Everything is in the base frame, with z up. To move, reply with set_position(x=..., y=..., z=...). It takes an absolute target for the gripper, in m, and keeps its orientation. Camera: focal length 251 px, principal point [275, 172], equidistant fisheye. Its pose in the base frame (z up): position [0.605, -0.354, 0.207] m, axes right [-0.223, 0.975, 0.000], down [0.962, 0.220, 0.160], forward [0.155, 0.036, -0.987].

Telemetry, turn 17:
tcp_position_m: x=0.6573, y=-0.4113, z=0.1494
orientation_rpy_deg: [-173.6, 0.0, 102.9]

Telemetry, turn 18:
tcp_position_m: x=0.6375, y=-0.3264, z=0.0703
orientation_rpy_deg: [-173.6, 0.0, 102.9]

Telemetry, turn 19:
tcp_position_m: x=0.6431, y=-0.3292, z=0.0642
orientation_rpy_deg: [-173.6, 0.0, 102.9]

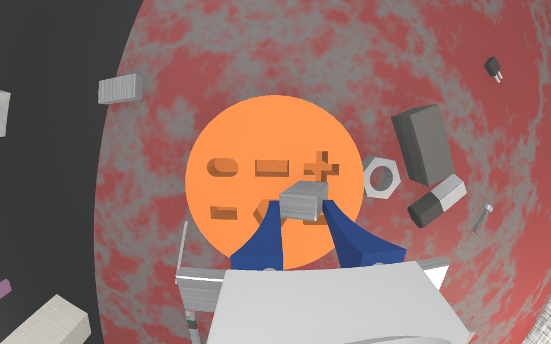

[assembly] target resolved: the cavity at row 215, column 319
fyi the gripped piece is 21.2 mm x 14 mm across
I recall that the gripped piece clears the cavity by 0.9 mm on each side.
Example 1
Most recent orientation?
[-173.6, 0.0, 102.9]

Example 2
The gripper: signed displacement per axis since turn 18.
x=0.0056, y=-0.0028, z=-0.0061
